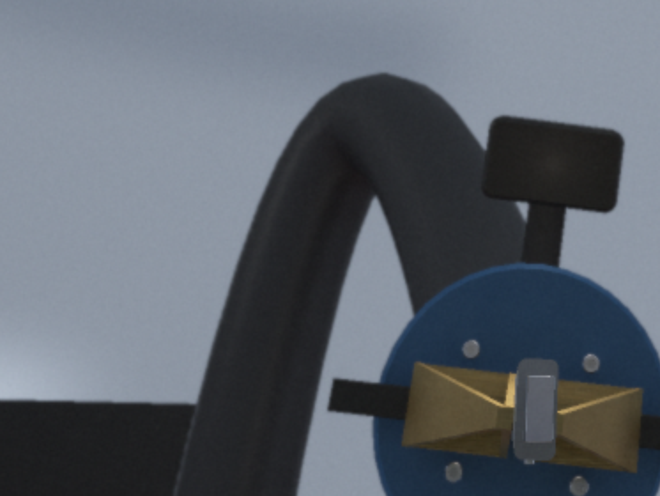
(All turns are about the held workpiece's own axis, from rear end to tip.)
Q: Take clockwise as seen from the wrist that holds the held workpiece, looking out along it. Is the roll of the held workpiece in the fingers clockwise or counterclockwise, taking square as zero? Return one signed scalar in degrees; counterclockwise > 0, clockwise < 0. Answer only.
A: -5
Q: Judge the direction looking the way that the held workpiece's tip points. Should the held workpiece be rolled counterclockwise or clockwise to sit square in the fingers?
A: Counterclockwise
